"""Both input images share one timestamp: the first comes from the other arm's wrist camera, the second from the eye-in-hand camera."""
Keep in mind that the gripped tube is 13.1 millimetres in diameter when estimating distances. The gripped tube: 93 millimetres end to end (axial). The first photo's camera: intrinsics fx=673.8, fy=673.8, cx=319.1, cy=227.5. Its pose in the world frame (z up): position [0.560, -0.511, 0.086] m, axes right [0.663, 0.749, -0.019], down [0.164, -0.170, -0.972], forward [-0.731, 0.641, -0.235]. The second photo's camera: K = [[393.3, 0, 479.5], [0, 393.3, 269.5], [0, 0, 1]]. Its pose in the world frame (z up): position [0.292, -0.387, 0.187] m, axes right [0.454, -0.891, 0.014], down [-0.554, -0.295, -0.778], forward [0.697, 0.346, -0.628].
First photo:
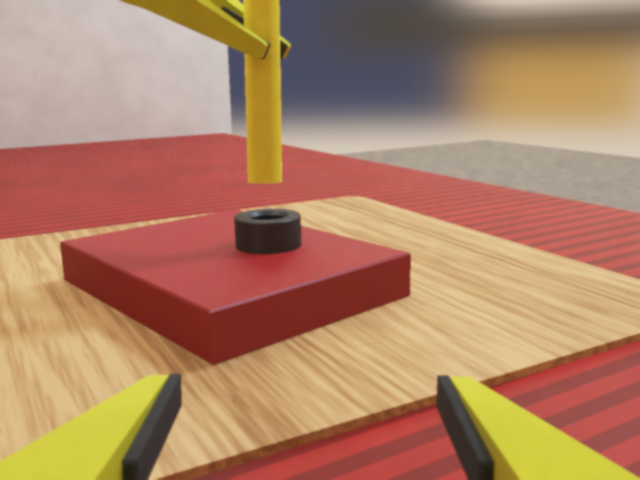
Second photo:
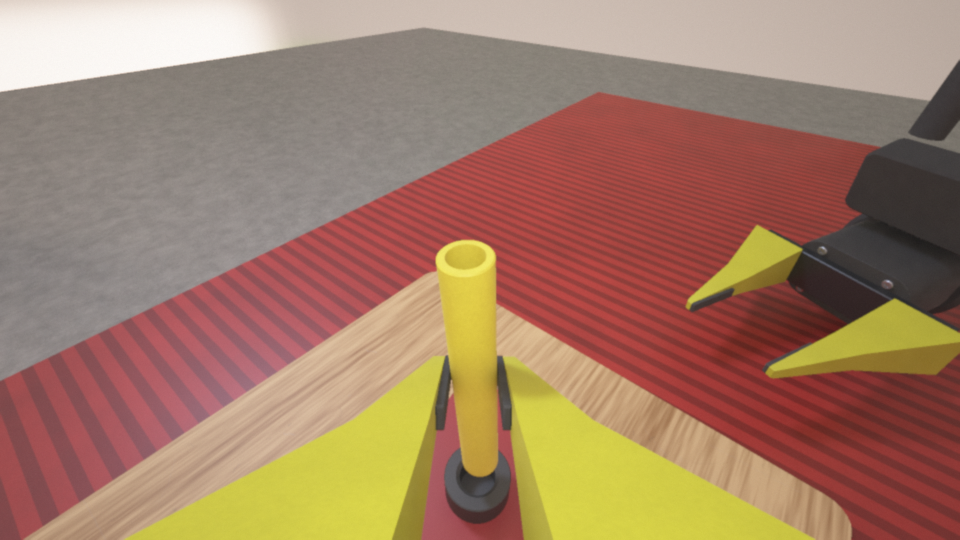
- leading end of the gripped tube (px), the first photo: (265, 181)
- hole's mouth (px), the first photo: (267, 215)
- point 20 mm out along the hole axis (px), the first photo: (265, 164)
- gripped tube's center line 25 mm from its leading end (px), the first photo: (263, 115)
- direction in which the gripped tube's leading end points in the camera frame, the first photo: [0.01, 0.98, 0.19]
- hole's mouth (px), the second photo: (477, 474)
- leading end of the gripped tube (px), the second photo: (480, 458)
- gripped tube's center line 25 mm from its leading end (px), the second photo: (477, 421)
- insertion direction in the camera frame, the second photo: [-0.01, 0.78, 0.63]
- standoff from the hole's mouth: 13.4 mm
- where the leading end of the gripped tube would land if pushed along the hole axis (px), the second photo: (479, 474)
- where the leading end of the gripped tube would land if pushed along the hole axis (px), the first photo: (266, 215)

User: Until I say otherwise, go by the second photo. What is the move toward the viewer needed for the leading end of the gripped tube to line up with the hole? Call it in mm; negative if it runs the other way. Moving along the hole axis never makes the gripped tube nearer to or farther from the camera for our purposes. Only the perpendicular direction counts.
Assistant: -0.1

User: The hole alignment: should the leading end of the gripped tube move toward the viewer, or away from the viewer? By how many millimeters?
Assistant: 0.1 mm away

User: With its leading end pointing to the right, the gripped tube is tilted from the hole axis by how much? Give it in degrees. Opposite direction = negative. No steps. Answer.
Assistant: 3

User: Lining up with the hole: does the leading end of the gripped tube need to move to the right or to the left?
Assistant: left

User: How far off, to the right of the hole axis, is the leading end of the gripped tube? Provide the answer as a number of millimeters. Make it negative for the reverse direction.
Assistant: 0.8

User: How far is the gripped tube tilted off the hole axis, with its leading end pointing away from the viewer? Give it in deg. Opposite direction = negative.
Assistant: 0

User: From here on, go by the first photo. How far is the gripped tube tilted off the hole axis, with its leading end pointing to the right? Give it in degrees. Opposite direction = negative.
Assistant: -1

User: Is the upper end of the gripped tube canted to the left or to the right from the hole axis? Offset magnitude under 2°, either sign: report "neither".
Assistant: neither

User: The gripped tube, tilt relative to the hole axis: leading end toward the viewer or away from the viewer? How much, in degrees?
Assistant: 3° toward

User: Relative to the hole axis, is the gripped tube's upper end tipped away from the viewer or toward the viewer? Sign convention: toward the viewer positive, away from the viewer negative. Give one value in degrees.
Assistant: -3
